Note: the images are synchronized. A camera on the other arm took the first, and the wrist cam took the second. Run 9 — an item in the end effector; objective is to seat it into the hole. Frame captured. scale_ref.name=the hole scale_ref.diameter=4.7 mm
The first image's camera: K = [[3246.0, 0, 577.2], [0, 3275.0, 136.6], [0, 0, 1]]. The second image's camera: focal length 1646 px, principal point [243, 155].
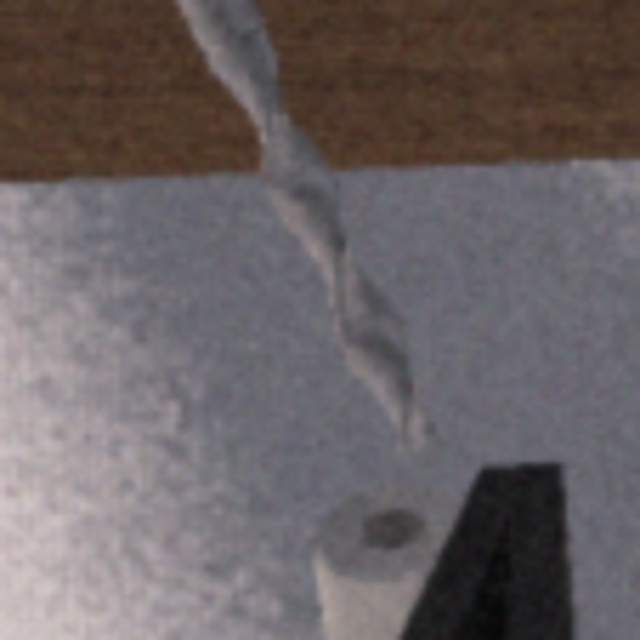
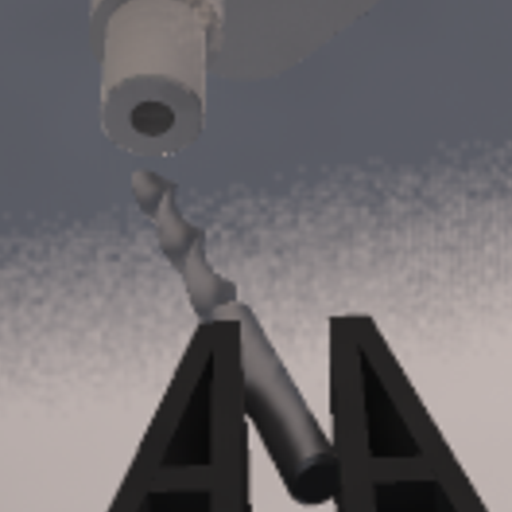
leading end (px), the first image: [417, 440]
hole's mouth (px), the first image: [390, 529]
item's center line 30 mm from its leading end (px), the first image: [237, 46]
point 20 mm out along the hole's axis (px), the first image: [354, 284]
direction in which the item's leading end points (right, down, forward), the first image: [0.39, 0.89, 0.25]
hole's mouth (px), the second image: [152, 118]
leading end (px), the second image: [150, 181]
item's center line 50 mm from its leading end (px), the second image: [296, 443]
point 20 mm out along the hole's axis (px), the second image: [146, 248]
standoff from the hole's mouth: 7 mm
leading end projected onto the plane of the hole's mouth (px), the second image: [152, 138]
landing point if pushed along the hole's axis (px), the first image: [429, 522]

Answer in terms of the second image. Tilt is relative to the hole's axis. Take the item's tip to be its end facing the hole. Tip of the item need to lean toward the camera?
Yes

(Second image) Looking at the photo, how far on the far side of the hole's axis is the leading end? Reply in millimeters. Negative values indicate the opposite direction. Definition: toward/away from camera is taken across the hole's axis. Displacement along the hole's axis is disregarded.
3

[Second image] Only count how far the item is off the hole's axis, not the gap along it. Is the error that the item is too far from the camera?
Yes

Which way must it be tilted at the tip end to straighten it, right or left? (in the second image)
right

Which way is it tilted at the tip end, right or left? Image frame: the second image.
left

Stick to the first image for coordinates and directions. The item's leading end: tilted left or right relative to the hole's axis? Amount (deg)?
right, 16°

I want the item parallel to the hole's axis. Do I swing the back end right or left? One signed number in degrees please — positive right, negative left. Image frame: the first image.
16

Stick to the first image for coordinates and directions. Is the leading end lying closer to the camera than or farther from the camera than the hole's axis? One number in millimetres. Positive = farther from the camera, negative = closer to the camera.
0
